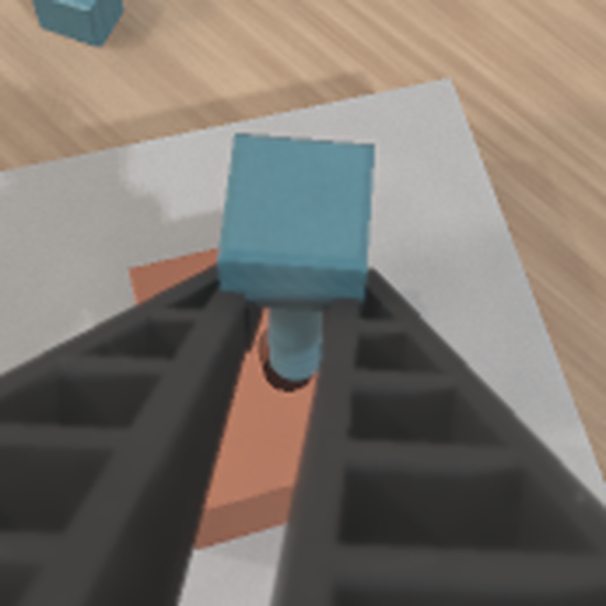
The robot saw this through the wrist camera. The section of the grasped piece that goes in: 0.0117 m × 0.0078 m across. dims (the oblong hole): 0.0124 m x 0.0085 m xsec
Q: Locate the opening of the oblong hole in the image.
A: (286, 356)

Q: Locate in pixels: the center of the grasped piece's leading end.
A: (297, 343)

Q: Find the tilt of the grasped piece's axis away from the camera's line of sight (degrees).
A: 21 deg

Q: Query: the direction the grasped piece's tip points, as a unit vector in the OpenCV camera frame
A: [-0.13, 0.47, 0.87]

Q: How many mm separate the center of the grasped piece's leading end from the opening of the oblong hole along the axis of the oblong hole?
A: 20.9 mm

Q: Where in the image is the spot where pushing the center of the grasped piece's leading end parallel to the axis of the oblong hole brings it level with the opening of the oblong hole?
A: (298, 390)

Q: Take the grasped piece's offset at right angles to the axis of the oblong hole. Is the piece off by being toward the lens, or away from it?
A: Toward the lens, 5.9 mm.

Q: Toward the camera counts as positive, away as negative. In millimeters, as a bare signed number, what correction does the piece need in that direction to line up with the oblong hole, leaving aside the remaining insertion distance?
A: -5.9

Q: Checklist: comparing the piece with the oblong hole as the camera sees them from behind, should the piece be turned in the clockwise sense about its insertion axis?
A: No

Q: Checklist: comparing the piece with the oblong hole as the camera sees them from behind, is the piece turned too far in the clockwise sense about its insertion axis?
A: Yes
